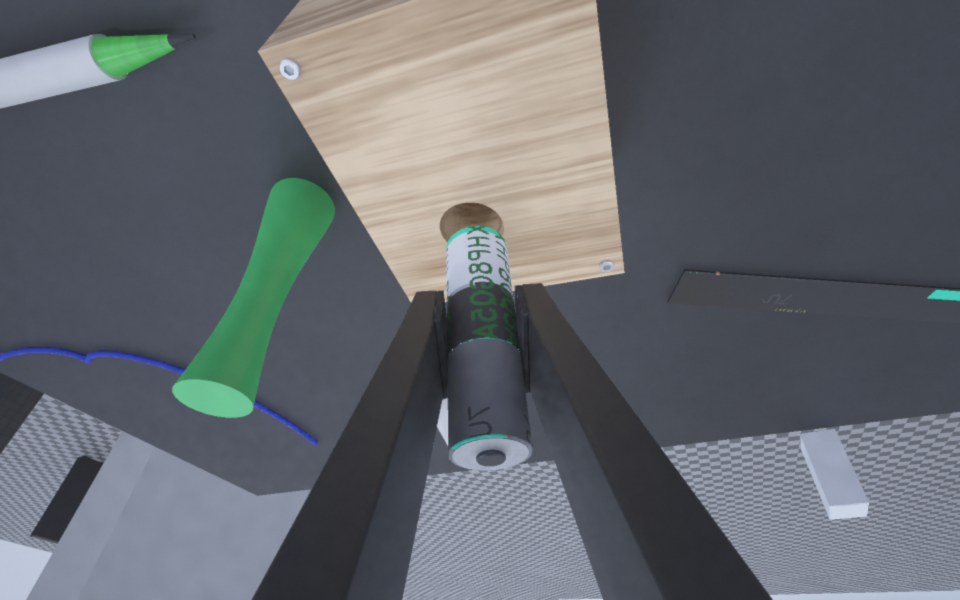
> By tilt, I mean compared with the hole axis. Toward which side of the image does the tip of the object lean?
Left
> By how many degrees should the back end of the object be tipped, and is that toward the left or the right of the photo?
6°, toward the left.
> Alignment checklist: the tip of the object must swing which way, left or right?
right
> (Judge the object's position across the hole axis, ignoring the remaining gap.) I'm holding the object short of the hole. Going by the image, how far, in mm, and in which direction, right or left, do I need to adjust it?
2.0 mm, left
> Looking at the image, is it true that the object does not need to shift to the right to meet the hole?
Yes
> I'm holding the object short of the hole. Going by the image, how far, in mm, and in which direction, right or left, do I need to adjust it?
2.0 mm, left
